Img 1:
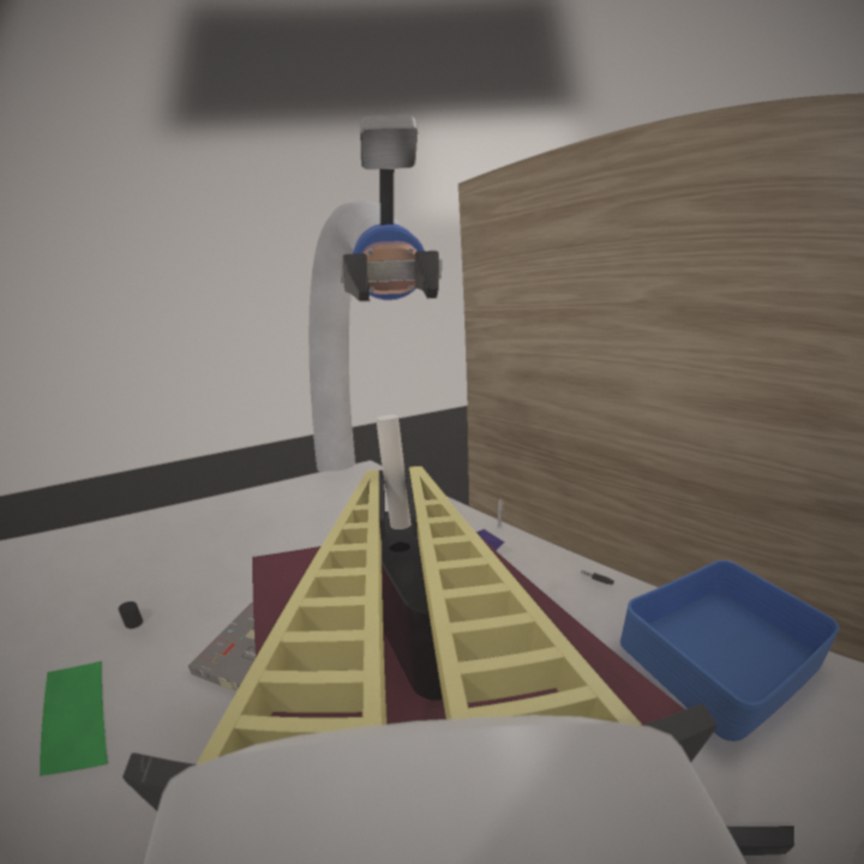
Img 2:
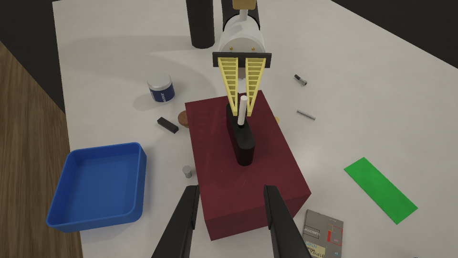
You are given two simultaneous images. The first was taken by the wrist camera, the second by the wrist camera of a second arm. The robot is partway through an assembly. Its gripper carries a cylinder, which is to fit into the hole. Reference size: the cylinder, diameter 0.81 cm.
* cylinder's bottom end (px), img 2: [240, 122]
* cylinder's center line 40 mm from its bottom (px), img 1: [388, 427]
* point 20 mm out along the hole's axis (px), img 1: [396, 501]
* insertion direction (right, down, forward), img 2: [0.00, 0.61, 0.79]
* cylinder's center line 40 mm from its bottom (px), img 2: [243, 100]
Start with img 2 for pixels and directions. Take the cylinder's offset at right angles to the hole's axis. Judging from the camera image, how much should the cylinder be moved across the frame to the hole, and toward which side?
1.1 mm toward the right
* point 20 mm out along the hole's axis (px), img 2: [242, 115]
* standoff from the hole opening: 8.7 mm
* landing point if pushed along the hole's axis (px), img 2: [240, 127]
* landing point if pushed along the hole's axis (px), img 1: [402, 543]
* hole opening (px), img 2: [241, 125]
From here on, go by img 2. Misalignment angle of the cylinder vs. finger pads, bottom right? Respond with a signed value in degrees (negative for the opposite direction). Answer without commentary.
-3
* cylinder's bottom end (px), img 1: [400, 524]
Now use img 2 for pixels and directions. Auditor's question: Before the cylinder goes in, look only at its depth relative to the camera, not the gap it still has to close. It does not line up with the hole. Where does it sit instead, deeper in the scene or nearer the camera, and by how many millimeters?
Nearer the camera, 2.1 mm
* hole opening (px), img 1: [399, 546]
